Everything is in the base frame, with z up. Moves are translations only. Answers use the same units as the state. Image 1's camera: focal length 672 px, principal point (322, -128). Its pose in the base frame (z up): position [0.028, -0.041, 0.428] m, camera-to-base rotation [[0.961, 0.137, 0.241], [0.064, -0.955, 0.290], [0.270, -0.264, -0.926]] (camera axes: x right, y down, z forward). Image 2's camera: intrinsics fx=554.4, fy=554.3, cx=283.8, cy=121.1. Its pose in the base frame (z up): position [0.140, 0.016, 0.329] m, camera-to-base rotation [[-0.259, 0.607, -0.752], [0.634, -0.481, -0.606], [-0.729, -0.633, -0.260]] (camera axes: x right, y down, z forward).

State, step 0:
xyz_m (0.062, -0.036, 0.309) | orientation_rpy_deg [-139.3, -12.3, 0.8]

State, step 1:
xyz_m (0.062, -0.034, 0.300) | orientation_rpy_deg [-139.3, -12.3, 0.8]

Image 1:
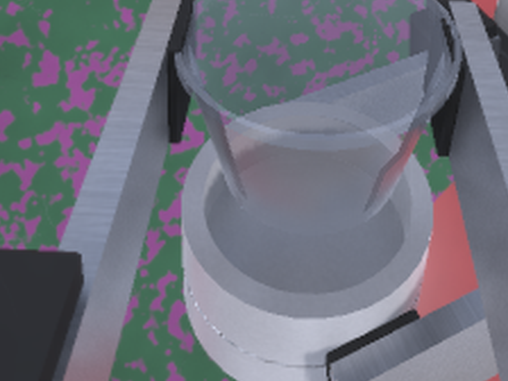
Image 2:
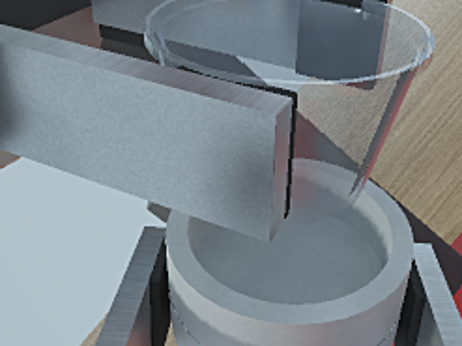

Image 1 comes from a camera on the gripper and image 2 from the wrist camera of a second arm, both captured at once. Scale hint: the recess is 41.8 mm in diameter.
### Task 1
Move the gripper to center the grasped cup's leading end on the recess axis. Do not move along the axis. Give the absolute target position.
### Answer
(0.063, -0.032, 0.298)
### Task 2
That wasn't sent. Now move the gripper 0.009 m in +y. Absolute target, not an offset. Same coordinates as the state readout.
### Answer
(0.062, -0.025, 0.300)
